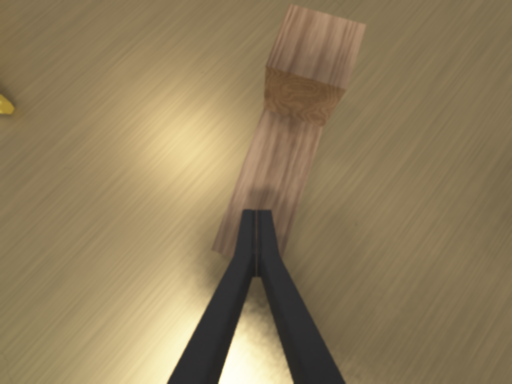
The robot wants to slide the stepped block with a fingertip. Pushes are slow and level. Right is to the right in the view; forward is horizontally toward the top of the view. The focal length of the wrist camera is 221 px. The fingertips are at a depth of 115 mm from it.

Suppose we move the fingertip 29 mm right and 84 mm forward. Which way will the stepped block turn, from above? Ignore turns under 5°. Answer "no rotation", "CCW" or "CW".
no rotation

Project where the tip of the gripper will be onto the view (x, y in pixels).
(306, 77)

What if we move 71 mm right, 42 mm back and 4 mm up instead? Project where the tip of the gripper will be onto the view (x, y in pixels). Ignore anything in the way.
(411, 313)

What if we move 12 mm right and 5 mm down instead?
(278, 222)
